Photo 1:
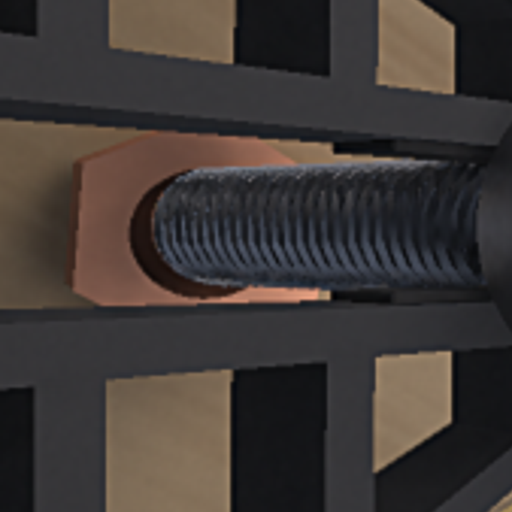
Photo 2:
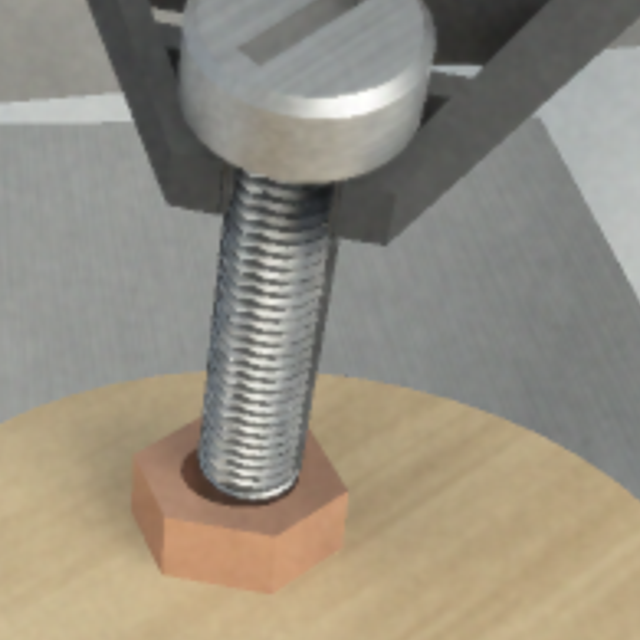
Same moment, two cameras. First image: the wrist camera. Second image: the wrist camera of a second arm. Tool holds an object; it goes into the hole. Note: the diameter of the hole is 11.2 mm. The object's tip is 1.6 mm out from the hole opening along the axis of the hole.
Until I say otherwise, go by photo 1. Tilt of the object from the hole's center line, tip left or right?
Left
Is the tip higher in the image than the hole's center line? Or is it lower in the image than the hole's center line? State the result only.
Higher
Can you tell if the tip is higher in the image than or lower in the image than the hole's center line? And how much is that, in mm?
Higher, 0.8 mm
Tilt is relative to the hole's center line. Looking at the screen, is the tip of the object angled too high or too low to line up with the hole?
Too low
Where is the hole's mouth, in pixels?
(207, 234)
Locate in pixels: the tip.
(211, 226)
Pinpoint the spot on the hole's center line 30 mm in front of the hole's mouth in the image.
(290, 267)
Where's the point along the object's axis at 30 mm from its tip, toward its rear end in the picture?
(433, 227)
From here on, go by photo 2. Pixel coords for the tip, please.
(249, 460)
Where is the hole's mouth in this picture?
(239, 472)
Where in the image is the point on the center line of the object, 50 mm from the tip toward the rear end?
(303, 68)
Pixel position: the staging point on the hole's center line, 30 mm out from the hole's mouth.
(260, 192)
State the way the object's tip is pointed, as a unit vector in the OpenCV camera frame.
[-0.03, 0.60, 0.80]
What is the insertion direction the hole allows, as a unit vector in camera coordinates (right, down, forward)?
[-0.03, 0.82, 0.57]
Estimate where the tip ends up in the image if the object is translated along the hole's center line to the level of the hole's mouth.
(248, 473)
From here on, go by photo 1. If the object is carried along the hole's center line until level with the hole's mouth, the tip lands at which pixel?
(208, 224)
